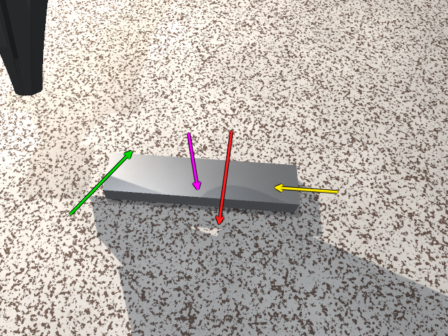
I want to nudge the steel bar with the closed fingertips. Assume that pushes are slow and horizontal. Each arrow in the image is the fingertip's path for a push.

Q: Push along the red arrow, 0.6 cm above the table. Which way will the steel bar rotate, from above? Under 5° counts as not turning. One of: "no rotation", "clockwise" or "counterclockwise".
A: clockwise
